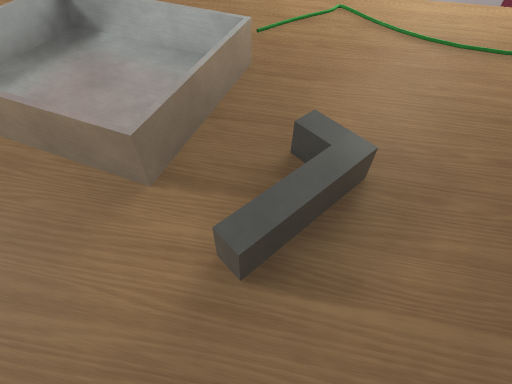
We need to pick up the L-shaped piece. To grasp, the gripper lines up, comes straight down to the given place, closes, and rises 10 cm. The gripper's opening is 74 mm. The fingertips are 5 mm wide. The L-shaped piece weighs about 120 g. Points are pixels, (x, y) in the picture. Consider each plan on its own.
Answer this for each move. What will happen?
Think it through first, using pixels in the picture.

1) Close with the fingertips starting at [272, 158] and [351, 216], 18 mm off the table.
Way in: clear.
The fingers overlap it by 16 mm from their tips.
Width at the pads: 23 mm
Once gripped, the pads press on it head-on.
Weight: about 120 g
Center of mass: [305, 184], 6 mm horizontally from the middle of where it's gripped
The pads can hold that.
Answer: It's held firmly, and lifts cleanly.

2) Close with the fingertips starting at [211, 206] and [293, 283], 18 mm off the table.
Way in: clear.
The fingers overlap it by 15 mm from their tips.
Width at the pads: 23 mm
Once gripped, the pads press on it head-on.
Weight: about 120 g
Center of mass: [305, 184], 63 mm horizontally from the middle of where it's gripped
The pads can hold that.
Answer: It's held firmly, and lifts cleanly.

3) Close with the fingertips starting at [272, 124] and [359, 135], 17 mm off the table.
Way in: clear.
The fingers overlap it by 17 mm from their tips.
They meet a corner or a slope.
That's too steep for friction to hold.
Answer: It slips out as the fingers close.

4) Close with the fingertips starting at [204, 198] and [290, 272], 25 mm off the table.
Way in: clear.
The fingers overlap it by 8 mm from their tips.
Width at the pads: 24 mm
Once gripped, the pads press on it about 5° from head-on.
Weight: about 120 g
Center of mass: [305, 184], 63 mm horizontally from the middle of where it's gripped
The pads can hold that.
Answer: It's held firmly, and lifts cleanly.

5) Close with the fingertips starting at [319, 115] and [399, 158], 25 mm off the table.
Way in: clear.
Between the pads: nothing. They close 4 mm to the side of it.
Answer: The fingers miss it, and close on air.

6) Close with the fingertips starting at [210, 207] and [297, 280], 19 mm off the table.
Way in: clear.
The fingers overlap it by 14 mm from their tips.
Width at the pads: 24 mm
Once gripped, the pads press on it head-on.
Weight: about 120 g
Center of mass: [305, 184], 62 mm horizontally from the middle of where it's gripped
The pads can hold that.
Answer: It's held firmly, and lifts cleanly.

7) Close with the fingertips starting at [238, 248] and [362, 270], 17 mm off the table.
Way in: a finger hits the L-shaped piece at [228, 235].
Answer: A finger hits the L-shaped piece on the way in.

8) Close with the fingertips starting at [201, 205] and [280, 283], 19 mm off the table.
Way in: clear.
The fingers overlap it by 14 mm from their tips.
Width at the pads: 23 mm
Once gripped, the pads press on it head-on.
Weight: about 120 g
Center of mass: [305, 184], 68 mm horizontally from the middle of where it's gripped
The pads can hold that.
Answer: It's held firmly, and lifts cleanly.
